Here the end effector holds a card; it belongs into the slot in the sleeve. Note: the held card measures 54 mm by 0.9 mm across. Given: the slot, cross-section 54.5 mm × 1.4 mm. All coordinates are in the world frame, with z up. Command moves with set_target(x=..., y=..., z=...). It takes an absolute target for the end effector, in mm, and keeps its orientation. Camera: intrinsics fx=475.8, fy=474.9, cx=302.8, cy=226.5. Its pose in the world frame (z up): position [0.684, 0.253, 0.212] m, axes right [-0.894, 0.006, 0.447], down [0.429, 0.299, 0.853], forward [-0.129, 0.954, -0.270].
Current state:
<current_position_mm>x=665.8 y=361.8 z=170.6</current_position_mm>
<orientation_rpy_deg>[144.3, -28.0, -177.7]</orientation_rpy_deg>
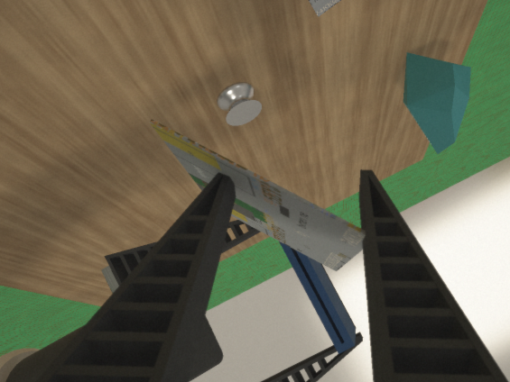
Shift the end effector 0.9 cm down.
set_target(x=665.8, y=361.8, z=161.6)
